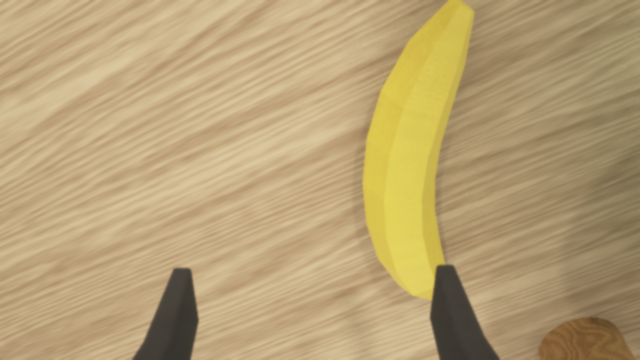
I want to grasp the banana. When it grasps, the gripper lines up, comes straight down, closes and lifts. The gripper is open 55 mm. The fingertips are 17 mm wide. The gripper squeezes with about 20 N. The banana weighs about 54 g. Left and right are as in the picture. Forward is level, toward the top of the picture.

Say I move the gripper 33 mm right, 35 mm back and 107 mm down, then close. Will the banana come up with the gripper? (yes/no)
yes
